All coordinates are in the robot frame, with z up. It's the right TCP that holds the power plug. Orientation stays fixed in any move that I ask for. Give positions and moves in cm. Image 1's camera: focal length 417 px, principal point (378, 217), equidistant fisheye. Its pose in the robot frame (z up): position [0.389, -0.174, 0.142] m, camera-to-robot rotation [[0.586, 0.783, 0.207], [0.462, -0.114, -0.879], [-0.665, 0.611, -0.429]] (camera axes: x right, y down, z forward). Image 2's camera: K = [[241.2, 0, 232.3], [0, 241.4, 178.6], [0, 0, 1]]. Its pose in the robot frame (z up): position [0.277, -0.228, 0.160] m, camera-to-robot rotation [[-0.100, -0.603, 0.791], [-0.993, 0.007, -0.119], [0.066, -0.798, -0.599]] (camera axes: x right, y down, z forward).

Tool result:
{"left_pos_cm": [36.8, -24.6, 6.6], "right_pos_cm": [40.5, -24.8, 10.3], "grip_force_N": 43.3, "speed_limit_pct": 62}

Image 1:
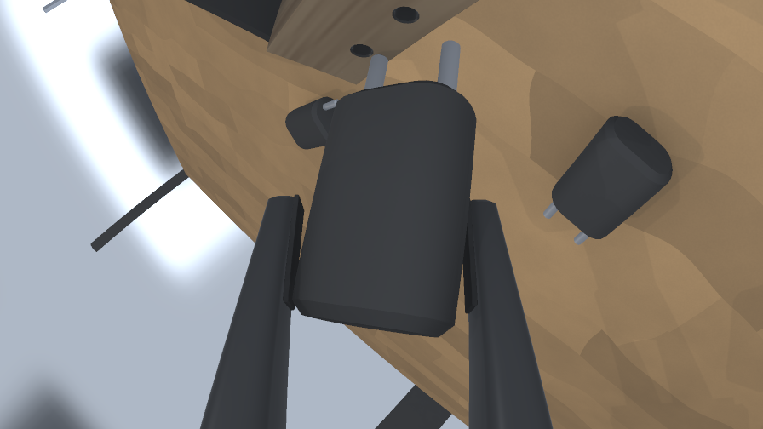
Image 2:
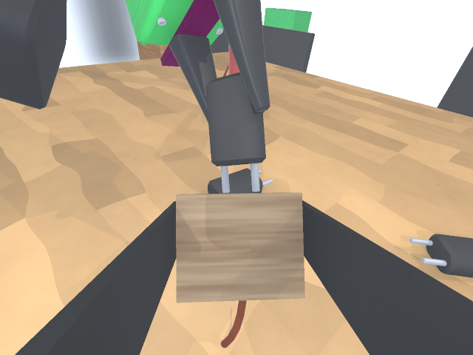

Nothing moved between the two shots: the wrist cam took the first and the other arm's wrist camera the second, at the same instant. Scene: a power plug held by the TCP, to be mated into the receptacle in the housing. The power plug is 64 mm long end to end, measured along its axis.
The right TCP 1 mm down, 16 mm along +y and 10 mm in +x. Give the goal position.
[41.5, -23.2, 10.2]
